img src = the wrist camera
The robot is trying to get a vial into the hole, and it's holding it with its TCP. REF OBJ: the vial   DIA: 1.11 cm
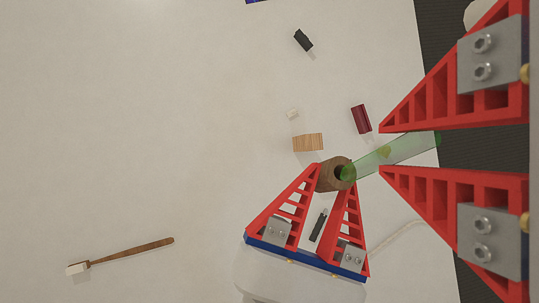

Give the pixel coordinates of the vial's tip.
(341, 177)
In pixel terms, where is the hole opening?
(341, 172)
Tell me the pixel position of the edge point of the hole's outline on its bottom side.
(343, 180)
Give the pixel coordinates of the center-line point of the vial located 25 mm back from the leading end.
(361, 168)
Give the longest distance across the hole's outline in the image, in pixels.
16
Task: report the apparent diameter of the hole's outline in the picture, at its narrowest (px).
14
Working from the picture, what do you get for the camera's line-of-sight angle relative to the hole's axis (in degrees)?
30.8
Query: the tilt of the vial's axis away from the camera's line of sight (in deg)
31.9
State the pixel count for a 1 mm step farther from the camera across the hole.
1.2
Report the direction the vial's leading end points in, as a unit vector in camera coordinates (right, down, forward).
[-0.22, 0.33, 0.92]
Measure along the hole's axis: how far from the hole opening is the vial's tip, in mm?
6.5 mm
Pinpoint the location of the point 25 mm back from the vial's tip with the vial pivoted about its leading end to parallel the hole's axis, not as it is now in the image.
(362, 173)
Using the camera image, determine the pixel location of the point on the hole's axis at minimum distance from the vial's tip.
(346, 171)
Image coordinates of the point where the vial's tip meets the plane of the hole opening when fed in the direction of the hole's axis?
(337, 178)
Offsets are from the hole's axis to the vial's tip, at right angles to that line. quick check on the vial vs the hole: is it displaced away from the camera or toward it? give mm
toward the camera, 4.9 mm
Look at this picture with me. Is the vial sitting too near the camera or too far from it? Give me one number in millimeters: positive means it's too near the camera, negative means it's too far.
+4.9 mm
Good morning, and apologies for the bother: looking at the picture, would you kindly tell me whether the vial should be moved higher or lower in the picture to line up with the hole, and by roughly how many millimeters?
Higher, by 3.5 mm
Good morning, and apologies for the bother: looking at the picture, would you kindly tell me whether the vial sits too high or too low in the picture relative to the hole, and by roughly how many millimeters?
Too low, by 3.5 mm
